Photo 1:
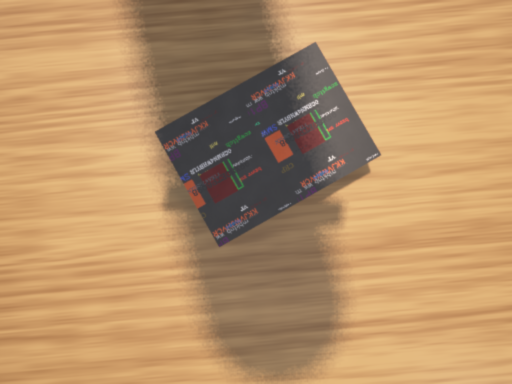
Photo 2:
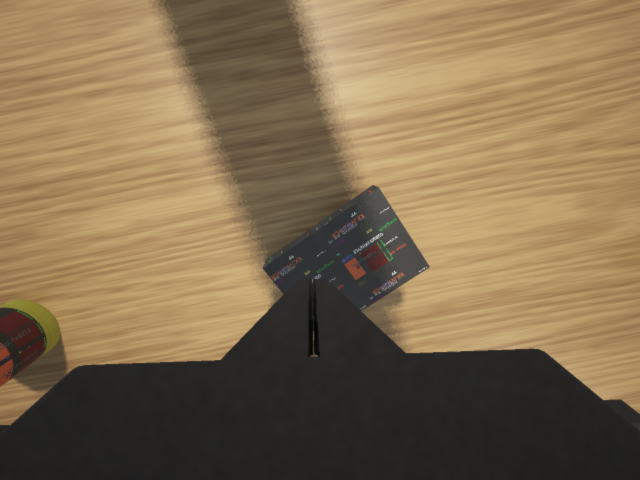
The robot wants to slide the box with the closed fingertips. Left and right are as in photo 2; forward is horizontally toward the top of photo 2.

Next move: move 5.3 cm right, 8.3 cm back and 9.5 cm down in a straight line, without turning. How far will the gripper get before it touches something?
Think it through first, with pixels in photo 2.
Path of the gripper's tip: [312, 292] to [382, 338]
Height above the table: 15.0 cm to 5.4 cm
Nothing is in the way.
Answer: All the way
